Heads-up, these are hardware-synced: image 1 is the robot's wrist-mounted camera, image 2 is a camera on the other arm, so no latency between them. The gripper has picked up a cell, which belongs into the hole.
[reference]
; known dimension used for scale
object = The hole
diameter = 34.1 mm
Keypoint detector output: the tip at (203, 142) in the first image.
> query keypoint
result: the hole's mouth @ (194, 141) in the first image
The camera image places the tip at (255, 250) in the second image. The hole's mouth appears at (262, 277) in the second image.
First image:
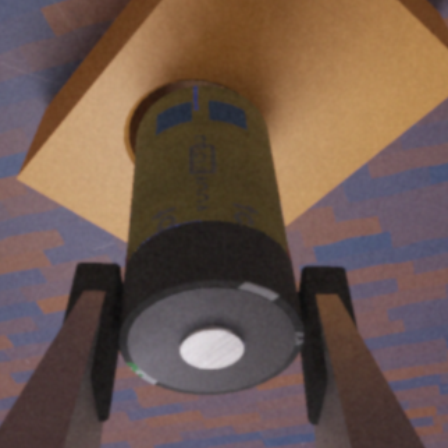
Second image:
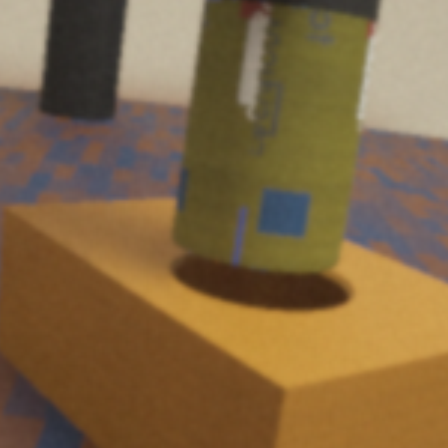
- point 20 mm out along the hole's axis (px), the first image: (189, 190)
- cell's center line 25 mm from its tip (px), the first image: (206, 209)
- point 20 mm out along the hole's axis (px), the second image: (277, 176)
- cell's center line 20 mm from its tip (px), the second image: (270, 148)
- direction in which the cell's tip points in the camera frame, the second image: [-0.14, 0.97, 0.21]
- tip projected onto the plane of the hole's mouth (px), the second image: (252, 271)
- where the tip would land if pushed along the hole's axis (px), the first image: (203, 132)
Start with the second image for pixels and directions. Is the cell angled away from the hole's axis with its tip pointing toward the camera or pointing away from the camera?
toward
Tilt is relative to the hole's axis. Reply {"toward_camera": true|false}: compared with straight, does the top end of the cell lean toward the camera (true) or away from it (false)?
{"toward_camera": false}
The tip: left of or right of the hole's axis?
left
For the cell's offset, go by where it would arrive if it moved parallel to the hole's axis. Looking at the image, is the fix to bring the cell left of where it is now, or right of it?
The fix is to bring it right.
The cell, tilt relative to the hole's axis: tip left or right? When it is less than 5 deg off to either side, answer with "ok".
ok
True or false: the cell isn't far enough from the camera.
False
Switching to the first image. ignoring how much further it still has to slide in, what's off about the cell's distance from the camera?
it's too close
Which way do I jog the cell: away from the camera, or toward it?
away
